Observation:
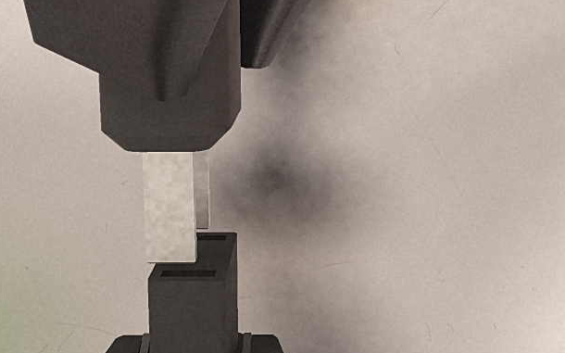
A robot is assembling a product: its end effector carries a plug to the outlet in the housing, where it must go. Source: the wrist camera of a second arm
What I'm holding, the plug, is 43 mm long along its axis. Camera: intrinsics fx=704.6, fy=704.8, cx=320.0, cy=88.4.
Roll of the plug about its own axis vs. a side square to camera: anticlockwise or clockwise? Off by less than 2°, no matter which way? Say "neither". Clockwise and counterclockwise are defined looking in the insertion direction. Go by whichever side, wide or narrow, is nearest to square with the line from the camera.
Clockwise
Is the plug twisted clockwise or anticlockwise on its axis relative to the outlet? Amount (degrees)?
0°
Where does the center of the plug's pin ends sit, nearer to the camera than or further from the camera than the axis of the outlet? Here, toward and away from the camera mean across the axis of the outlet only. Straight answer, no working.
Further
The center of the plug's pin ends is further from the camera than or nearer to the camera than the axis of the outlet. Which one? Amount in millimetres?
Further, 1.7 mm
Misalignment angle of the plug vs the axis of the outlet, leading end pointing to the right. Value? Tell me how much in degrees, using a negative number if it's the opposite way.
0
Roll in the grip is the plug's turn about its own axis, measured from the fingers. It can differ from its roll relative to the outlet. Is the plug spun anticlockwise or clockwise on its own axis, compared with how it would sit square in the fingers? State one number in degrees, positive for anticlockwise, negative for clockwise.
+15
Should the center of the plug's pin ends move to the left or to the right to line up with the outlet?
Right
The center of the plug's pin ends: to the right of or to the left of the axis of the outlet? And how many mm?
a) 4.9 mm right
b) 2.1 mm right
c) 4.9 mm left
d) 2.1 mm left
d
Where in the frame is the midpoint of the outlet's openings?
(196, 254)
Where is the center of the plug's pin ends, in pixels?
(180, 244)
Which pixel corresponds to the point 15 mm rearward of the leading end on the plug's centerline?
(177, 139)
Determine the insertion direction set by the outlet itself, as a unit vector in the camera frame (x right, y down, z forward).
[-0.01, 0.99, 0.15]
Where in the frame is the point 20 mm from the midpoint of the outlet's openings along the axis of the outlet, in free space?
(193, 111)
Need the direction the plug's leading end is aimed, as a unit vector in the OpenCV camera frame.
[0.00, 0.99, 0.15]
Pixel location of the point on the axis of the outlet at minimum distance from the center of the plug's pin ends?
(196, 248)
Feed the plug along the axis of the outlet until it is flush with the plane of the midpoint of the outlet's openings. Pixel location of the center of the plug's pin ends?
(180, 250)
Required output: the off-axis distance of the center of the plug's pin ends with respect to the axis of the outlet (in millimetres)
2.7 mm
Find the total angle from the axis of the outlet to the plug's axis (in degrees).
1°
